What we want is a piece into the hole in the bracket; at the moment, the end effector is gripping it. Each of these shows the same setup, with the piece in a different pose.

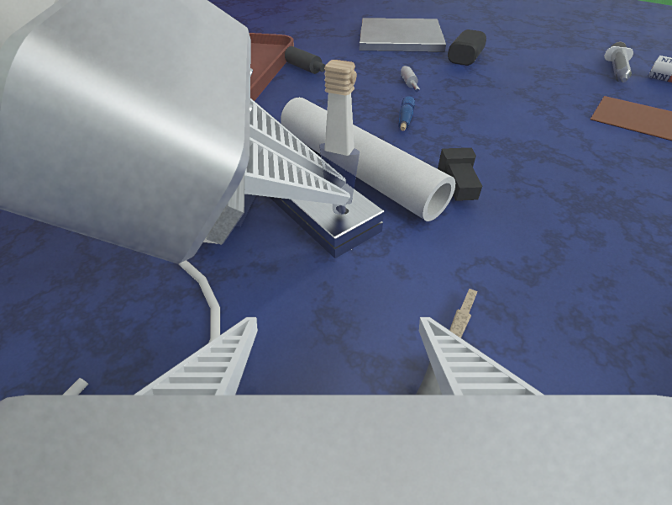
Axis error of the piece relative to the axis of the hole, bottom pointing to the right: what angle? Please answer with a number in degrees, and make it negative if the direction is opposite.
-0.6
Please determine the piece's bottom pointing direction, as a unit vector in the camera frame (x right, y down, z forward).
[0.00, 0.69, 0.72]

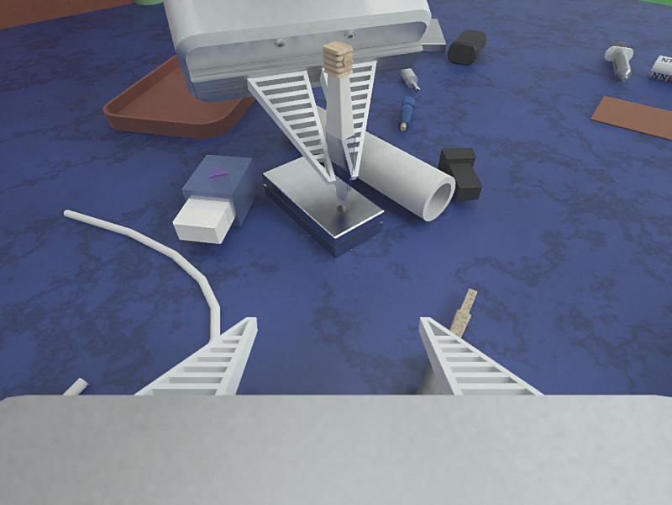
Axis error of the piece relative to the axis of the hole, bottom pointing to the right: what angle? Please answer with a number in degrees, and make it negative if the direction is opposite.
+1.3
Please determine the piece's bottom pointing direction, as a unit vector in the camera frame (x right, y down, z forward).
[0.03, 0.70, 0.71]

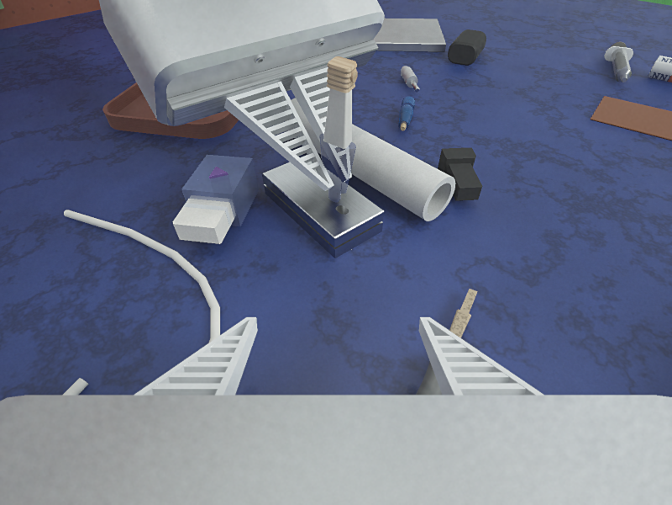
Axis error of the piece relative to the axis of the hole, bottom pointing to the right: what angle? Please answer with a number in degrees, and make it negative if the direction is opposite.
-3.3
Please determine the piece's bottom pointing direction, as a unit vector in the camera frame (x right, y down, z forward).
[-0.05, 0.64, 0.77]

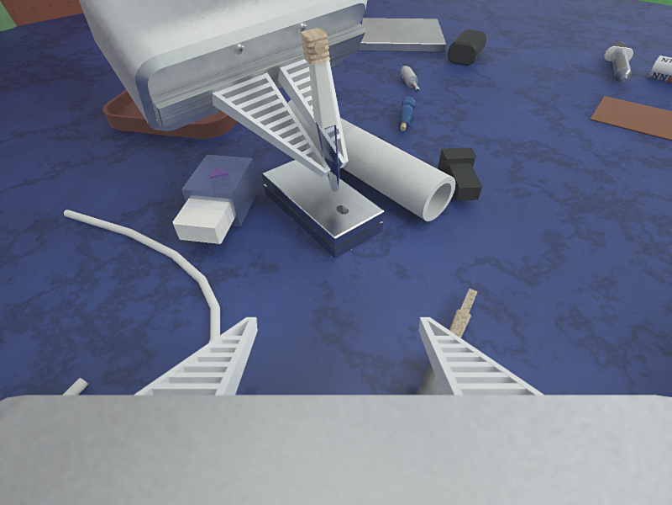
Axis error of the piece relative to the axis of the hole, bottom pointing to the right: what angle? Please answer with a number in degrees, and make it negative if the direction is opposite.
+5.7
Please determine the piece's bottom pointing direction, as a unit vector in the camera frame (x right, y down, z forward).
[0.11, 0.70, 0.70]

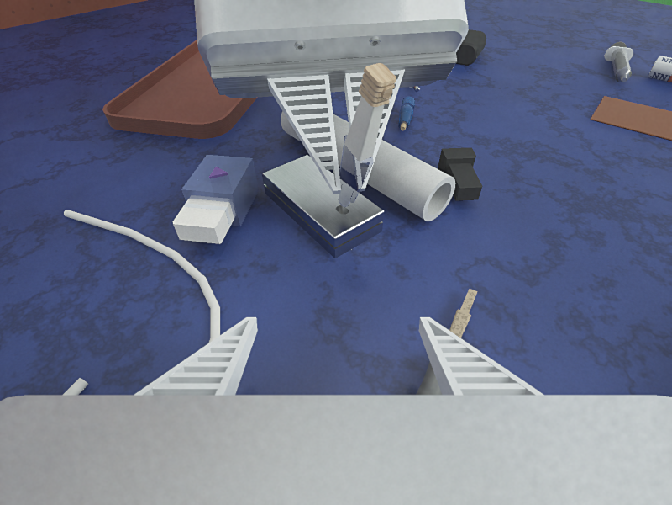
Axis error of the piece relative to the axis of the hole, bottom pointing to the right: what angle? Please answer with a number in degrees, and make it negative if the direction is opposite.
-10.2
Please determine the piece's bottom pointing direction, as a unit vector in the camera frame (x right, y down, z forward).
[-0.16, 0.51, 0.85]

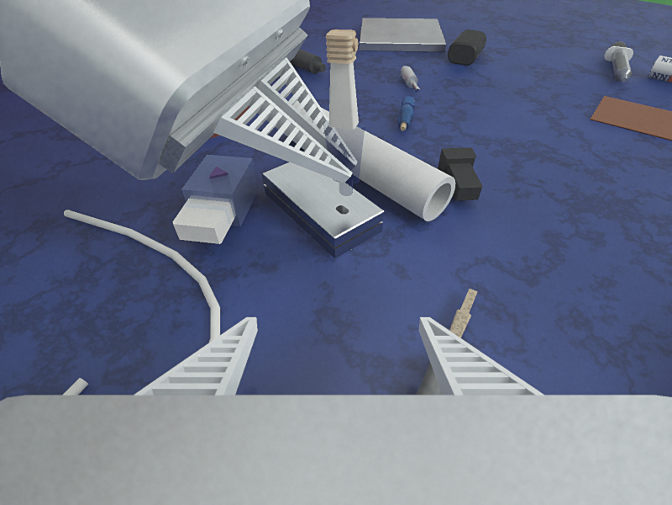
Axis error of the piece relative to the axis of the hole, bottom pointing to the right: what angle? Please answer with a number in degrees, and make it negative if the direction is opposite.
+2.0
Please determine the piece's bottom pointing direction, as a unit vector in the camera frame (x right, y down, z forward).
[0.05, 0.73, 0.69]

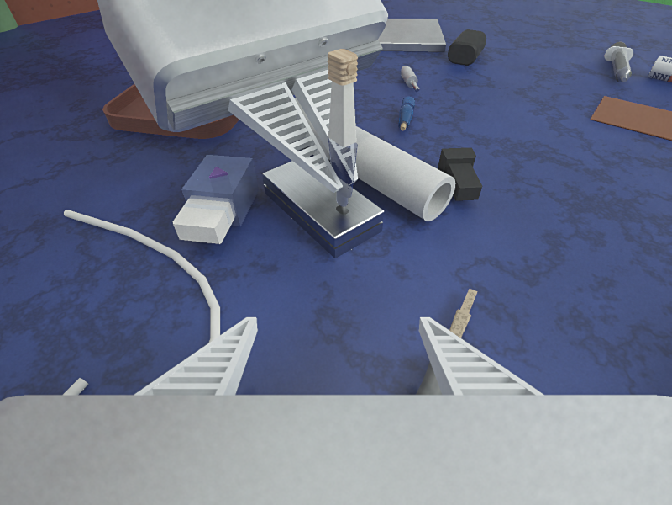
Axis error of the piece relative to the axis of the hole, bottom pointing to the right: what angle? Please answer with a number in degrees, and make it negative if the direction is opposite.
0.0
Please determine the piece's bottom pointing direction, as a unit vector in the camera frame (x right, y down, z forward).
[0.01, 0.70, 0.72]

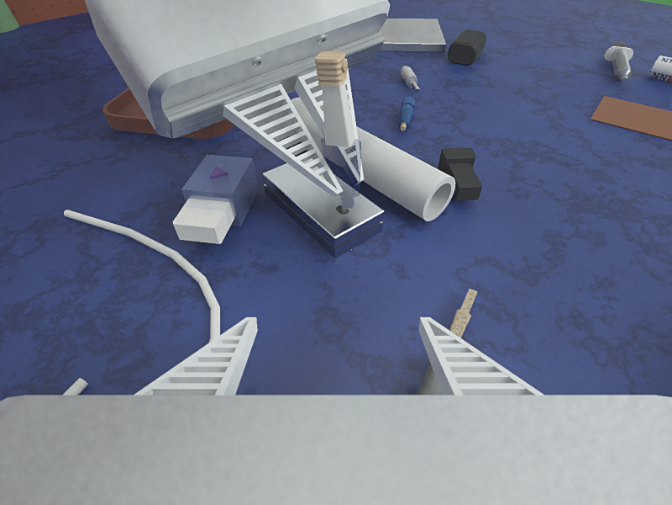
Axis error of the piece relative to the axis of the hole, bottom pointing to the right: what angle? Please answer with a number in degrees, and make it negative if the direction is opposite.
+6.3
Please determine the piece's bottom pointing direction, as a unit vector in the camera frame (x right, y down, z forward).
[0.12, 0.69, 0.72]
